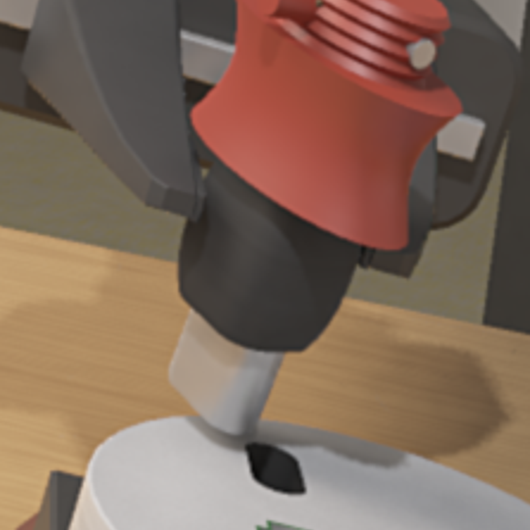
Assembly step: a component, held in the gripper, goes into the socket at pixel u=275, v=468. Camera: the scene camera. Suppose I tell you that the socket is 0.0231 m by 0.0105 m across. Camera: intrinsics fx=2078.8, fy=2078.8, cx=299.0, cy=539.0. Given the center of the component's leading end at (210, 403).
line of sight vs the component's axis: 66 degrees

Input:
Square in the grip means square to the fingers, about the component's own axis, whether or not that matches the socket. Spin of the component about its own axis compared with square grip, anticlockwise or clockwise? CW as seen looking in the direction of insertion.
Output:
anticlockwise

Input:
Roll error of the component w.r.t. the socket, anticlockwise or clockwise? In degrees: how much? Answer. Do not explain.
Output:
anticlockwise, 31 degrees
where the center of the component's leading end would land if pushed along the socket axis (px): (202, 428)

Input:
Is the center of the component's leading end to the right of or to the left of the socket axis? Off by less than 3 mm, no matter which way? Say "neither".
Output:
left

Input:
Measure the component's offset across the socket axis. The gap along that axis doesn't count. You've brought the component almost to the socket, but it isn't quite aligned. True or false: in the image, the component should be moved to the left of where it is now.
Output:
False

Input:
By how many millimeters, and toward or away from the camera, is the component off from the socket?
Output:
8.0 mm away from the camera.
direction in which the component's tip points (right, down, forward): [-0.34, 0.83, 0.45]

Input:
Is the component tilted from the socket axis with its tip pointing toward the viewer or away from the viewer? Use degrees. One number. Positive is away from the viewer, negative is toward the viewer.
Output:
5
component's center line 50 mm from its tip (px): (304, 154)
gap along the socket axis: 5.2 mm
